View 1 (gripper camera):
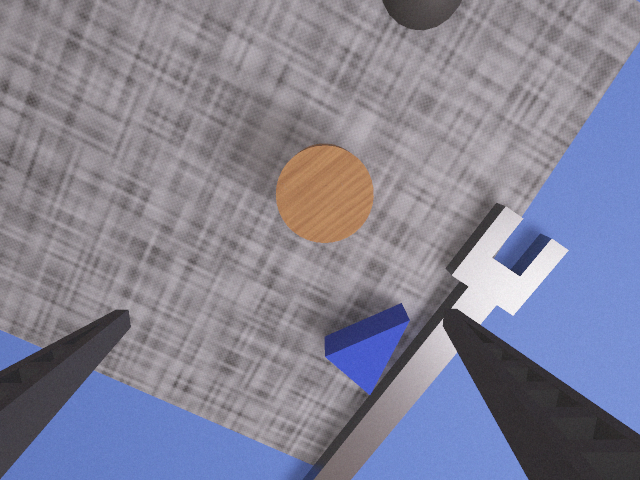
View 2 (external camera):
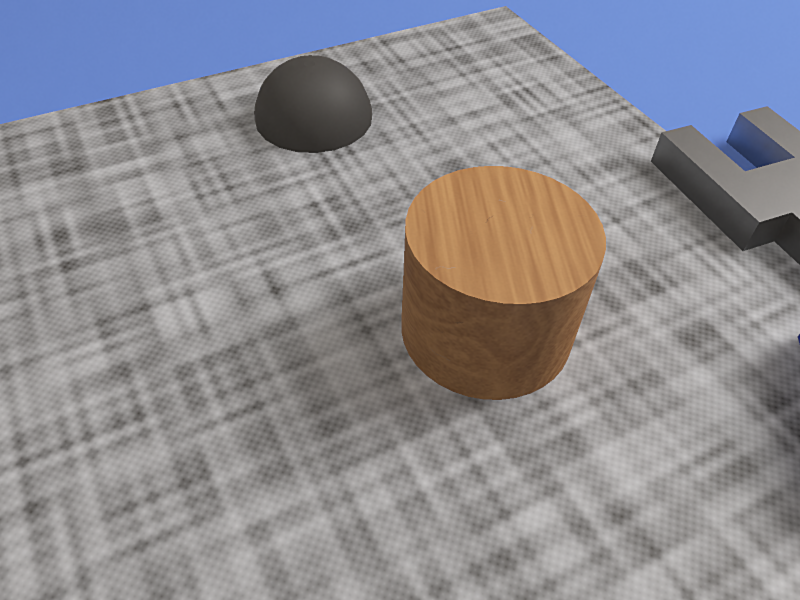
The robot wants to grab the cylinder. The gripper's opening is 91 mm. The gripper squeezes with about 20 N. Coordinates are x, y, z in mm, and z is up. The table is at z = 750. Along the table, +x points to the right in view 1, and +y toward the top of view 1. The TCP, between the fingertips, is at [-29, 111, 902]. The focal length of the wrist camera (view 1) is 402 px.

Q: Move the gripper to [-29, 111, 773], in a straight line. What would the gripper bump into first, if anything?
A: Nothing

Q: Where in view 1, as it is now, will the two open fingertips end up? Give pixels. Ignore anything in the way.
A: [228, 222] and [379, 221]

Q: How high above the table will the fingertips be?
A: 23 mm
